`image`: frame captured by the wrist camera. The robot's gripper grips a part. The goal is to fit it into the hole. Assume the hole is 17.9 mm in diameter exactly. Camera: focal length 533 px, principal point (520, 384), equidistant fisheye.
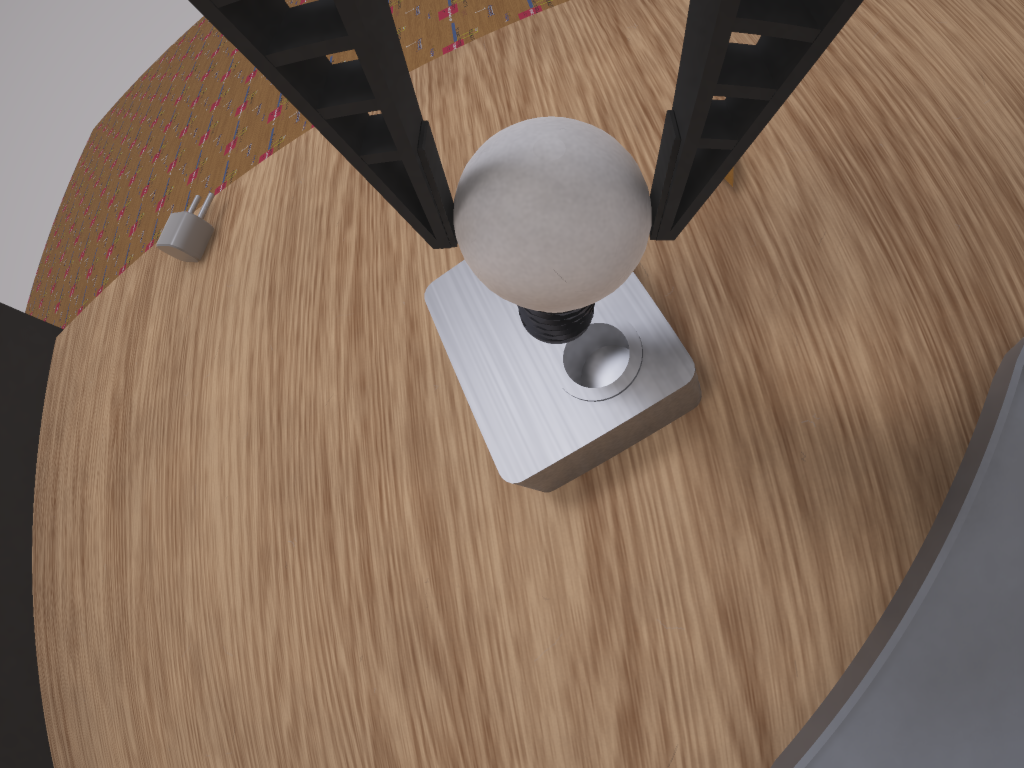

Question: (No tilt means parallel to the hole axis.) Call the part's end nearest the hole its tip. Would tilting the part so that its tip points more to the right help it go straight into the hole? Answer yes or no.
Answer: yes

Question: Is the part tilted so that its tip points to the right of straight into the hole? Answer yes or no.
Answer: no

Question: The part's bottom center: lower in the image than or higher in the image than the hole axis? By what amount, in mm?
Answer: higher, 2 mm

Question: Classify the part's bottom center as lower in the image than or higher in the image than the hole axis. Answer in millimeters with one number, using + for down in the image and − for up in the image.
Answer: -2
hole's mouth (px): (595, 354)
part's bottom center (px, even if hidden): (556, 310)
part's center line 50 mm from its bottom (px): (549, 159)
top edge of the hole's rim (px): (594, 323)
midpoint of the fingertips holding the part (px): (553, 228)
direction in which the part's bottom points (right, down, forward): [0.08, 0.30, 0.95]
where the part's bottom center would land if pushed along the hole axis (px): (585, 347)
